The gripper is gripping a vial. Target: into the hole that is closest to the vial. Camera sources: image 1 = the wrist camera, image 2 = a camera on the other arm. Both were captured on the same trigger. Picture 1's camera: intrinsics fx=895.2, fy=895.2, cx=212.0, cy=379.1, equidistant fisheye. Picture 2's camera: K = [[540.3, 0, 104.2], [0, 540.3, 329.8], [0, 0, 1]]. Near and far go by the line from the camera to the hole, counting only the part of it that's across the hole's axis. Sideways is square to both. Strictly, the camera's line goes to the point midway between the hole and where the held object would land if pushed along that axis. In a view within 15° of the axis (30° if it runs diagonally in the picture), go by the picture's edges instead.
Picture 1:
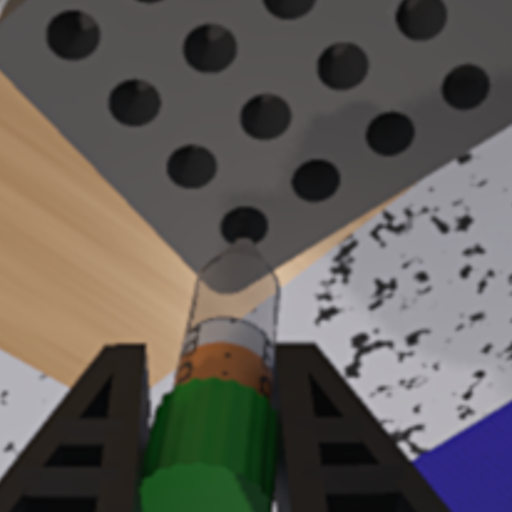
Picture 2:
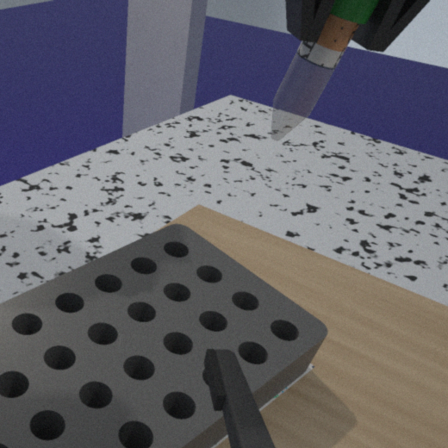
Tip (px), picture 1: (244, 246)
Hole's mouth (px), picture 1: (210, 48)
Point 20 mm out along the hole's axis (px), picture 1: (215, 82)
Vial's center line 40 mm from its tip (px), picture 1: (213, 447)
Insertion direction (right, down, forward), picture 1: [-0.05, -0.66, 0.75]
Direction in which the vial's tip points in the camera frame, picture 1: [0.11, -0.67, 0.74]
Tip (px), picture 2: (274, 138)
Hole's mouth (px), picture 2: (213, 321)
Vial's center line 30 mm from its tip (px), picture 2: (327, 37)
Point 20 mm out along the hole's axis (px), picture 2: (225, 285)
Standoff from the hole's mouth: 81.8 mm
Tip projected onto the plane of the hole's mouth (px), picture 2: (211, 320)
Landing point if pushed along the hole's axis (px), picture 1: (214, 49)

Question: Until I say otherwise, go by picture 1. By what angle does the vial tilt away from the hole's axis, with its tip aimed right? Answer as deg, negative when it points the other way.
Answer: 10
